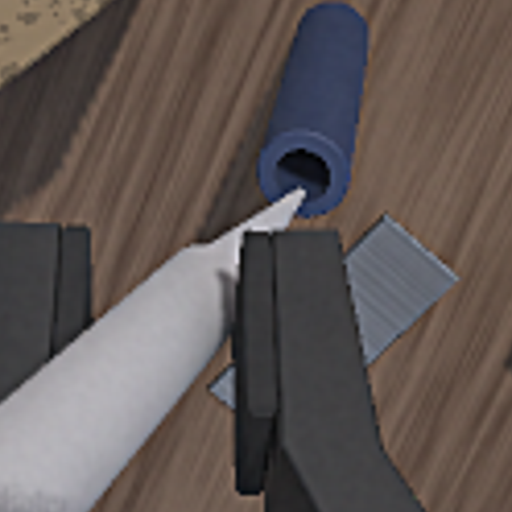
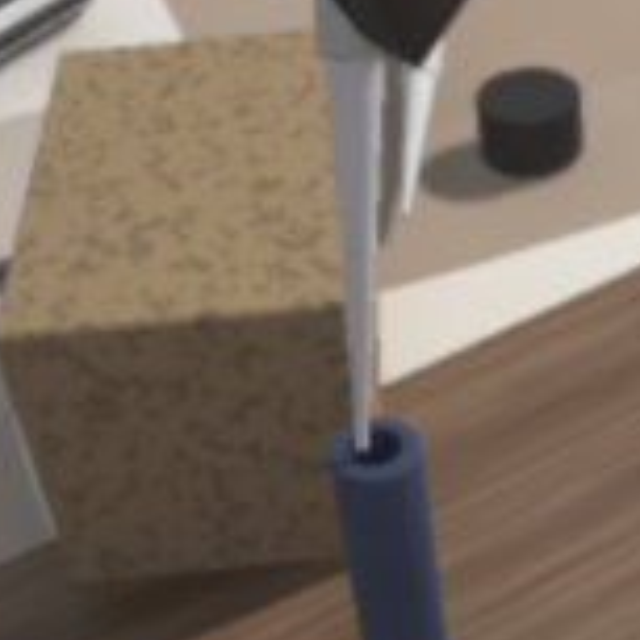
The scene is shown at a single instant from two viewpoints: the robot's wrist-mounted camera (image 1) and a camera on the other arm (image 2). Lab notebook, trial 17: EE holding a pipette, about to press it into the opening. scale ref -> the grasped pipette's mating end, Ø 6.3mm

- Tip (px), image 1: (299, 194)
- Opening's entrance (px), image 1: (302, 175)
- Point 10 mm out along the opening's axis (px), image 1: (294, 212)
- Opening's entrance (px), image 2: (374, 447)
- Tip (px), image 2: (361, 447)
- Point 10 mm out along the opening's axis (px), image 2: (364, 384)
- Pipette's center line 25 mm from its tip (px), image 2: (357, 251)
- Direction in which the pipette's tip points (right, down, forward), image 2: [-0.02, 0.90, 0.44]
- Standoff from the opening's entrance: 1.2 mm
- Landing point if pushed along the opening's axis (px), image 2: (363, 455)
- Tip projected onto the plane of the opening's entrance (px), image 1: (300, 189)
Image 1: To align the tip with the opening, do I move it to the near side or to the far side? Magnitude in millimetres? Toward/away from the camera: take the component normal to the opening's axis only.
1.8 mm to the near side
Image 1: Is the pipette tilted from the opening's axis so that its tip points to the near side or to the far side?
Far side
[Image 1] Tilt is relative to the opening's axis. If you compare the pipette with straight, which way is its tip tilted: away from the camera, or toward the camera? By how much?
Away from the camera, 13.6 degrees
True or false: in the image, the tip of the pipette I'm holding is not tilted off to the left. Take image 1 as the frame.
True
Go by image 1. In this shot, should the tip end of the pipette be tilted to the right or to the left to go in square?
It should be tilted to the left.
